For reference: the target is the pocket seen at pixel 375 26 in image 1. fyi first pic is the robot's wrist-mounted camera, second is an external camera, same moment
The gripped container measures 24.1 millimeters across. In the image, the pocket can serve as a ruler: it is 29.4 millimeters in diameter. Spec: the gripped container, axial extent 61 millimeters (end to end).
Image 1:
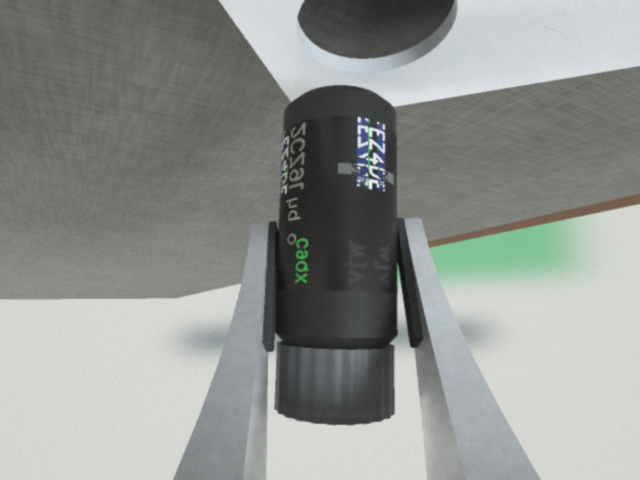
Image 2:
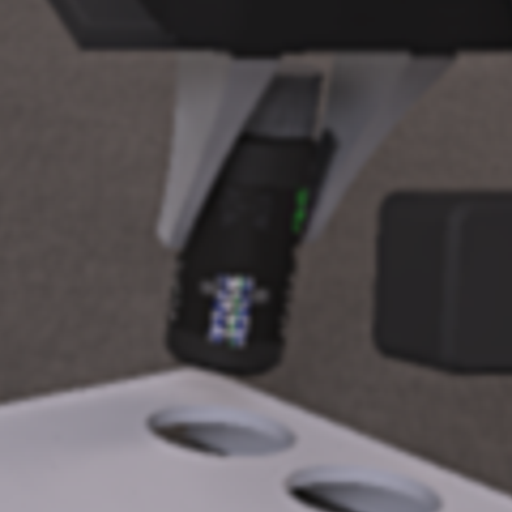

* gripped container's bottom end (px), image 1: (339,110)
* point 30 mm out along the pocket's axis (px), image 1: (384,180)
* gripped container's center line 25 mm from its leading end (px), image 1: (337,223)
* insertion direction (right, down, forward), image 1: [-0.03, -0.98, 0.18]
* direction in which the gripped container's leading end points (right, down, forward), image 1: [0.03, -0.99, 0.16]
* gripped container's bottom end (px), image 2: (221,361)
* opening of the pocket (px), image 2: (221,430)
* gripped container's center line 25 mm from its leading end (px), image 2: (239,241)
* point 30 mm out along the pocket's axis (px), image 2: (237,284)
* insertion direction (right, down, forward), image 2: [-0.08, 0.96, 0.27]
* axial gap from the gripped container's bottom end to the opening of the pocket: 9.4 mm
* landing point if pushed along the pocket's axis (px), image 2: (216,405)
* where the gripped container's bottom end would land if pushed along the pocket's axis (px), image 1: (338,70)
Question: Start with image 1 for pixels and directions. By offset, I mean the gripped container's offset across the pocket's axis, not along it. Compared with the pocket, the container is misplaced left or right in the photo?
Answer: Left
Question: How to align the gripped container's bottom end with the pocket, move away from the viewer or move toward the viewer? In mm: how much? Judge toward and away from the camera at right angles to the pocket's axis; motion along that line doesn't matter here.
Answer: 12.8 mm toward
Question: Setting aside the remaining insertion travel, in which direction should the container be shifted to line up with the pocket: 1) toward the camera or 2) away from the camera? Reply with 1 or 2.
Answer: 1
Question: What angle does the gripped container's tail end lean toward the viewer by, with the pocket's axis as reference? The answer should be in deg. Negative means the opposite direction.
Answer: -1
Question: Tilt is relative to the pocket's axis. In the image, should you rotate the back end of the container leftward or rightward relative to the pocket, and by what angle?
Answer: Rightward, 3°
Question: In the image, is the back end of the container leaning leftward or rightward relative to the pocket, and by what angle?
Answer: Leftward, 3°
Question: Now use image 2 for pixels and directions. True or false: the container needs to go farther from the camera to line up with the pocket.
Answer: False
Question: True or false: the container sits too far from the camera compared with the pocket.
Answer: True
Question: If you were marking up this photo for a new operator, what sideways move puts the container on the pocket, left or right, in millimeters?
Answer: Right, 1.5 mm
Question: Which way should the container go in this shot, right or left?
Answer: It should go right.
